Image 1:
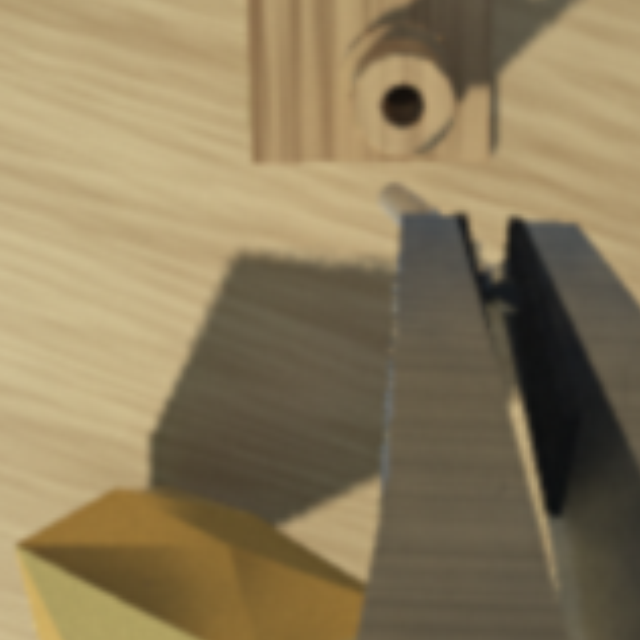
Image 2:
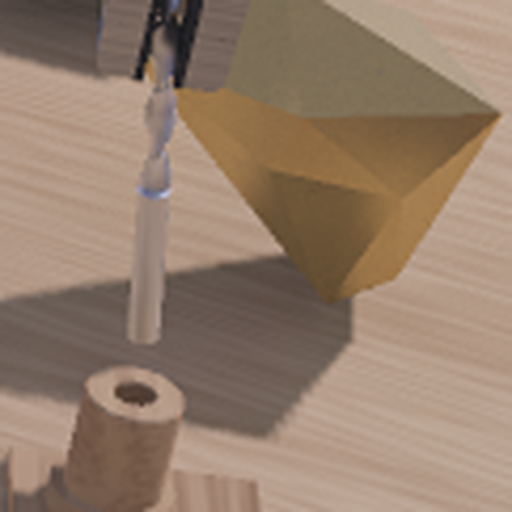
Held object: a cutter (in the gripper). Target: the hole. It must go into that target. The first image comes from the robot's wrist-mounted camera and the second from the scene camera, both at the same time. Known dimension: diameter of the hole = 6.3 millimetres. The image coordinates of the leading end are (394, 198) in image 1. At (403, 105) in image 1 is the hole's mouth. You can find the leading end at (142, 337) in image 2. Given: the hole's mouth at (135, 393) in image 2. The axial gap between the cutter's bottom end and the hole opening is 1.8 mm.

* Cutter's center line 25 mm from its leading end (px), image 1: (428, 227)
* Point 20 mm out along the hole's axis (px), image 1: (408, 135)
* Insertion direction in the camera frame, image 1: [0.05, -0.30, 0.95]
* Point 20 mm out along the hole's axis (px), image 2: (163, 280)
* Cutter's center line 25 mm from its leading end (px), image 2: (152, 206)
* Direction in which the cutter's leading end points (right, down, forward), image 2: [0.06, 0.75, 0.66]
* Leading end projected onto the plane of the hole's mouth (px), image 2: (140, 347)
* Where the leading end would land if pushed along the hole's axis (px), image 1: (393, 195)
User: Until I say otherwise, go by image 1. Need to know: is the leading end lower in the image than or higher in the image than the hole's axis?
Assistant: Lower
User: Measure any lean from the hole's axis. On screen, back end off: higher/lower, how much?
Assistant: Higher, 7°
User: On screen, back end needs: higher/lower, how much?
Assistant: Lower, 7°
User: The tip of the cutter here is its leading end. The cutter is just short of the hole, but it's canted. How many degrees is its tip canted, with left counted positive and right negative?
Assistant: +8°
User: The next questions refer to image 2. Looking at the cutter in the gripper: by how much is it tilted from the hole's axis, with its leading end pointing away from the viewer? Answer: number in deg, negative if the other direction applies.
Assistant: +8
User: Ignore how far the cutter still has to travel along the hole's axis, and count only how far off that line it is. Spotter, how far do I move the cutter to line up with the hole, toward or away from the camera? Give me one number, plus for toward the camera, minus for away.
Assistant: +13.4 mm
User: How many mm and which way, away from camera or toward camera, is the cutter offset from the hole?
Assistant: 13.4 mm away from the camera.
